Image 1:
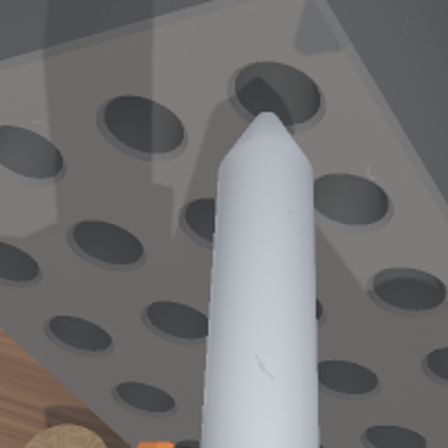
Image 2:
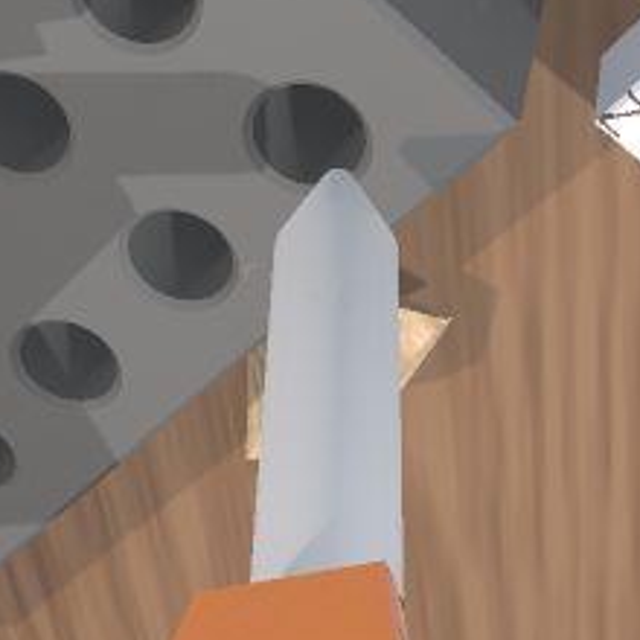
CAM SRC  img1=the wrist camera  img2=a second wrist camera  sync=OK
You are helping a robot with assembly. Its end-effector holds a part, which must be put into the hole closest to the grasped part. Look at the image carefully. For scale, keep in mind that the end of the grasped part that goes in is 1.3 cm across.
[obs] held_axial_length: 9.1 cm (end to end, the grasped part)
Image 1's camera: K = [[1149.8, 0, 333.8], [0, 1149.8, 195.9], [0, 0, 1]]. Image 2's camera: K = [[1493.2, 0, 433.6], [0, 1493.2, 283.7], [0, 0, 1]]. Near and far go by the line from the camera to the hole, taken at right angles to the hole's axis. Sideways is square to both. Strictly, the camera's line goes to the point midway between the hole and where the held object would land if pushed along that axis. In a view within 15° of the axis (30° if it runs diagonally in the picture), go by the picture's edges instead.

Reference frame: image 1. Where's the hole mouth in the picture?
(276, 98)

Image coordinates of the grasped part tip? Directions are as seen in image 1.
(267, 120)

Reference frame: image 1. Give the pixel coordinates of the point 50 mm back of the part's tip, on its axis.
(260, 409)

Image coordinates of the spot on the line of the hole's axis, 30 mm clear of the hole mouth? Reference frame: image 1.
(228, 252)

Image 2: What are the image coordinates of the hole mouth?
(307, 140)

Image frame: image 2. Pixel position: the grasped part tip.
(338, 179)

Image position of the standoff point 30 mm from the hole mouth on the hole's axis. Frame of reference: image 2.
(244, 287)

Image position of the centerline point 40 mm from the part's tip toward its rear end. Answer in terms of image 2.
(330, 464)

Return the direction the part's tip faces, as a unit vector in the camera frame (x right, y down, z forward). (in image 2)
[-0.03, -0.70, 0.71]

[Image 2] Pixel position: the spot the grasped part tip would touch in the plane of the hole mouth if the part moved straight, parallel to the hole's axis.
(354, 136)

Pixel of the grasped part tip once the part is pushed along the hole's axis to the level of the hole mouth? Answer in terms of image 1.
(281, 73)

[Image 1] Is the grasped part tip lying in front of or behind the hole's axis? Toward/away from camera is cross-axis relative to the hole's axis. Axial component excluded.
in front

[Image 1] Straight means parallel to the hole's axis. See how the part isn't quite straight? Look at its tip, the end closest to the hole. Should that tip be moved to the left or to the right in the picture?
Right

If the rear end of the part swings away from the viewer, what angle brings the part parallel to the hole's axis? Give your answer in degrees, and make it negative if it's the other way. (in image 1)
+8.5

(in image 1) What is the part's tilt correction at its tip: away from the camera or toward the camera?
The tip needs 8.5° toward the camera.
